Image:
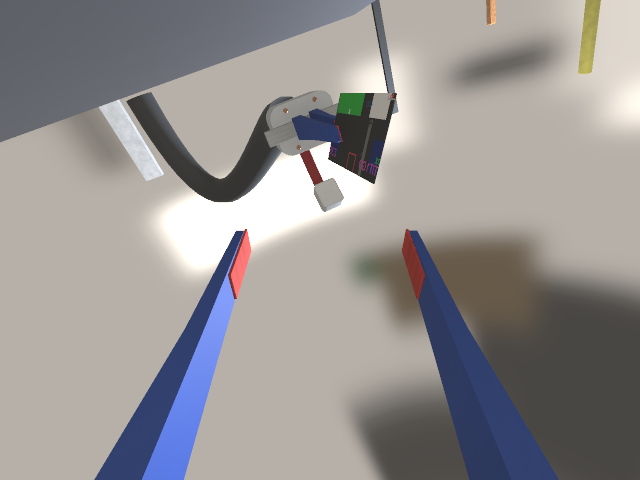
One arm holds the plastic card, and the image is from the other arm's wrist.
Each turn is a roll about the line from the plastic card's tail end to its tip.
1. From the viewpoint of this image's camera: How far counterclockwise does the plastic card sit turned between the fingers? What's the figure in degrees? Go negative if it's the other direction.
-30
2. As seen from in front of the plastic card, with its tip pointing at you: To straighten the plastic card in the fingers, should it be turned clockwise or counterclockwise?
Counterclockwise
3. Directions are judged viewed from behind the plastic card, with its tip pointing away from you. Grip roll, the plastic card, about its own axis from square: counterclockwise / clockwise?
Counterclockwise
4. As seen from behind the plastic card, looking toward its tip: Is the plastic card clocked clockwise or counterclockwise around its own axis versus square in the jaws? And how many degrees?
30 deg counterclockwise
